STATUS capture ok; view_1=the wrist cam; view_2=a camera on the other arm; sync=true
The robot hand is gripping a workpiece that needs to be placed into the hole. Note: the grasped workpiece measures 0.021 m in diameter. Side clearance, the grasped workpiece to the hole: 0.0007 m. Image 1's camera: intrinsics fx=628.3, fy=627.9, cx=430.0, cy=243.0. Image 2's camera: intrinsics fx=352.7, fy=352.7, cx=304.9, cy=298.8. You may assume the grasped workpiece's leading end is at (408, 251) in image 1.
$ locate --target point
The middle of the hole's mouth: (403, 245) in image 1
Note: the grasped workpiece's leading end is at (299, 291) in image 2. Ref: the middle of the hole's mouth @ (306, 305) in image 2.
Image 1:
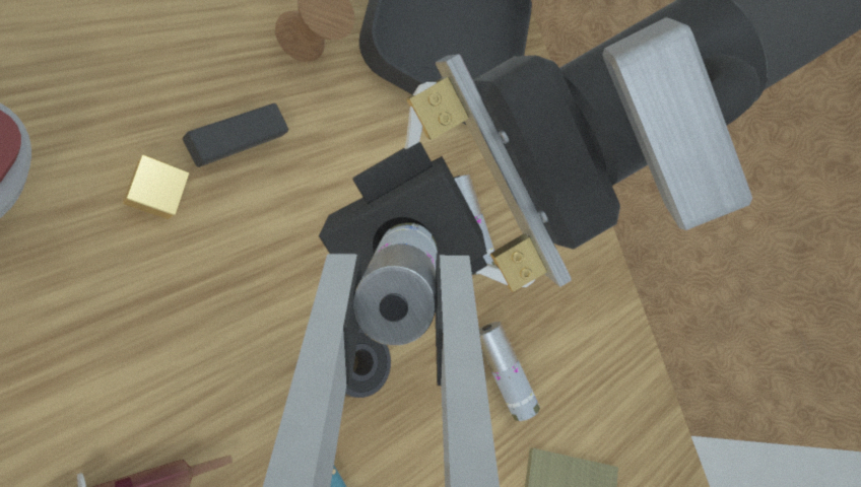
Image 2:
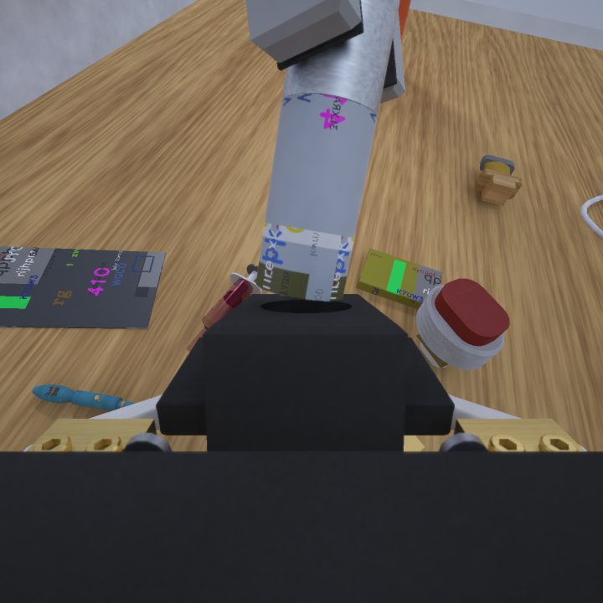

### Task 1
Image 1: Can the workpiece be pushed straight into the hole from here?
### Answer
Not yet. Tilt the workpiece's rear end 2 degrees right and 10 degrees to the far side, pivoting on its tip. Move the workpiece 2 mm left and 1 mm to the near side. Then push it straight in.
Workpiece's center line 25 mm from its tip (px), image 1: (404, 266)
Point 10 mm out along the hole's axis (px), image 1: (401, 256)
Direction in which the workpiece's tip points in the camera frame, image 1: [0.02, -0.19, 0.98]
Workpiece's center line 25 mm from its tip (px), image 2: (317, 183)
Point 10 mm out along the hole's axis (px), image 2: (306, 264)
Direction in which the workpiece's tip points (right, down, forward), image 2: [-0.17, 0.97, 0.20]
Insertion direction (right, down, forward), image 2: [0.00, 0.99, 0.13]
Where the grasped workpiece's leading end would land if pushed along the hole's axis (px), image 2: (299, 306)
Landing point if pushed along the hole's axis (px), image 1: (408, 247)
